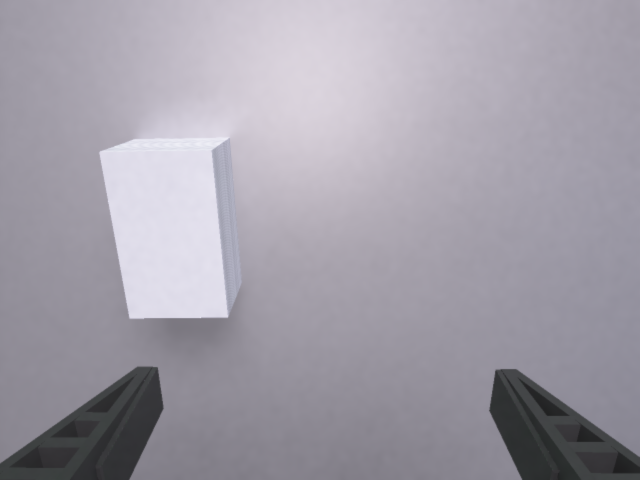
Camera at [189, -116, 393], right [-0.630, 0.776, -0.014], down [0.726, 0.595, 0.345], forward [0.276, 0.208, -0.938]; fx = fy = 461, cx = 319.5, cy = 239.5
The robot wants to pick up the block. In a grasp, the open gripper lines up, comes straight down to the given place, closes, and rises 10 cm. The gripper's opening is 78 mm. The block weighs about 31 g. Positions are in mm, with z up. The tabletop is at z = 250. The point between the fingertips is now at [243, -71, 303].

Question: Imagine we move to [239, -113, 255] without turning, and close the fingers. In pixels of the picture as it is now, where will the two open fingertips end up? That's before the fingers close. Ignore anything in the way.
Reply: [105, 208] and [355, 208]

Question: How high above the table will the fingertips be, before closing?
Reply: 5 mm

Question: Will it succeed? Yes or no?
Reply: Yes

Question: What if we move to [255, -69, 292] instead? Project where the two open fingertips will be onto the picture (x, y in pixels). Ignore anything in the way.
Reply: [159, 391] and [451, 393]

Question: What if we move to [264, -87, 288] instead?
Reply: [89, 368] and [374, 370]

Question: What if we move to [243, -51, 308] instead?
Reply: [227, 447] and [560, 450]

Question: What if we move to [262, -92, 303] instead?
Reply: [44, 392] and [371, 395]

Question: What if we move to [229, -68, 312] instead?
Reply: [195, 378] and [566, 381]

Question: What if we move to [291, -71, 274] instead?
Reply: [113, 421] and [353, 423]
